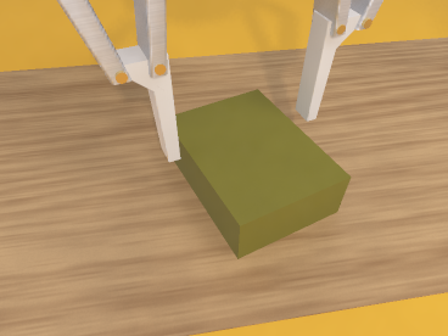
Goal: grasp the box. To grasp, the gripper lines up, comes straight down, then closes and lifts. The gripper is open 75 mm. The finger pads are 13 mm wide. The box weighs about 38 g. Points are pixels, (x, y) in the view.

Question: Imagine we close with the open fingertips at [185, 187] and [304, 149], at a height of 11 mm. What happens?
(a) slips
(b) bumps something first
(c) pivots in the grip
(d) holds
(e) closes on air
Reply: d
